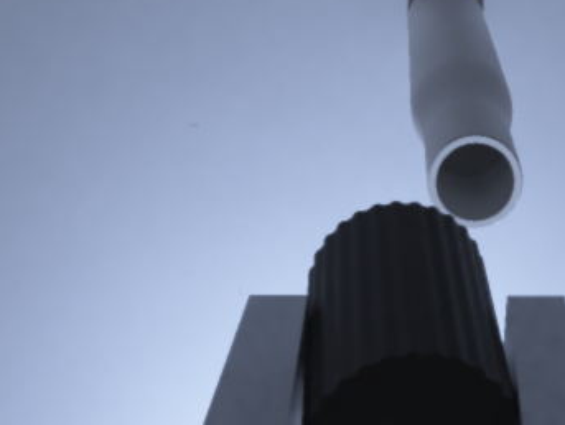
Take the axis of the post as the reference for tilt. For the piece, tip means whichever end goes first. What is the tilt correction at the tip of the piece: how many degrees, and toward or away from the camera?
8° away from the camera
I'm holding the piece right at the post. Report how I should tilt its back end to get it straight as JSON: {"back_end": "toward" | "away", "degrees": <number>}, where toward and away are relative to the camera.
{"back_end": "toward", "degrees": 8}
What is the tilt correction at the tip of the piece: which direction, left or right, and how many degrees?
Right, 3°
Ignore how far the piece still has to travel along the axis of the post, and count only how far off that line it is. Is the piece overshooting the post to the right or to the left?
left
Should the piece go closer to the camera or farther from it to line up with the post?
Farther
